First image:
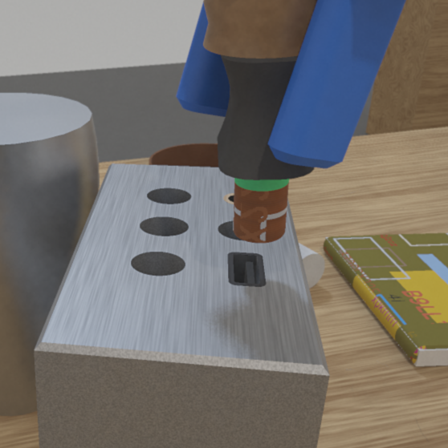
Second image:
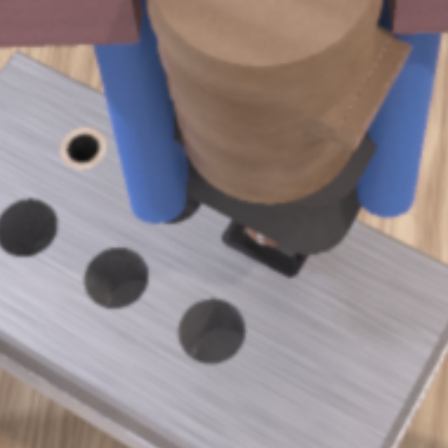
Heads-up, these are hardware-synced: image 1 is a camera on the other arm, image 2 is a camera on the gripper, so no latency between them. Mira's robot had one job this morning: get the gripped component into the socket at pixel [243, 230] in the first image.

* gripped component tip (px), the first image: x=258, y=231
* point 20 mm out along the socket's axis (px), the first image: x=251, y=142
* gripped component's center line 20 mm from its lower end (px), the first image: x=264, y=131
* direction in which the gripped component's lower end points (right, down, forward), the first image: [0.09, 0.86, 0.51]
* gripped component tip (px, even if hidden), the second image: x=273, y=217
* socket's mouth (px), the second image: x=171, y=194
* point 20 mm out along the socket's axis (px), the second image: x=151, y=137
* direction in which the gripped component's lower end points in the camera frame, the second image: [0.05, 0.28, 0.96]
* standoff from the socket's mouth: 8.5 mm
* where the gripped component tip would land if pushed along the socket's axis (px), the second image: x=276, y=238
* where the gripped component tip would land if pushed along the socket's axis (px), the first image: x=254, y=271
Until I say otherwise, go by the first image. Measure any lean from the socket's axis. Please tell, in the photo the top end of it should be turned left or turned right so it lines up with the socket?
right
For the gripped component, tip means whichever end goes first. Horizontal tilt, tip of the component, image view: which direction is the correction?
Left
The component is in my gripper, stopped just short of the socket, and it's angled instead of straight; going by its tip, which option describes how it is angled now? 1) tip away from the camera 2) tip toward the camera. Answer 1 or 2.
1
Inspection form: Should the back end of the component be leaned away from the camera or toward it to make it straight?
The back end should be leaned 4° away from the camera.
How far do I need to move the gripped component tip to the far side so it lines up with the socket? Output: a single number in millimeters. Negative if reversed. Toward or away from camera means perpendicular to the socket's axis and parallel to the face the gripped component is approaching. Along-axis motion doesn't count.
19.4
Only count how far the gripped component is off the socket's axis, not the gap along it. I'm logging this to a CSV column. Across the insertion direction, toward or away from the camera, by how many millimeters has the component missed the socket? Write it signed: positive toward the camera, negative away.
19.4
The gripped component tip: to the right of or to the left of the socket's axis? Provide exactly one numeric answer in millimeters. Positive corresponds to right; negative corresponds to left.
3.1
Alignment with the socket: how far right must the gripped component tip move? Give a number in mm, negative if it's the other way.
-3.1
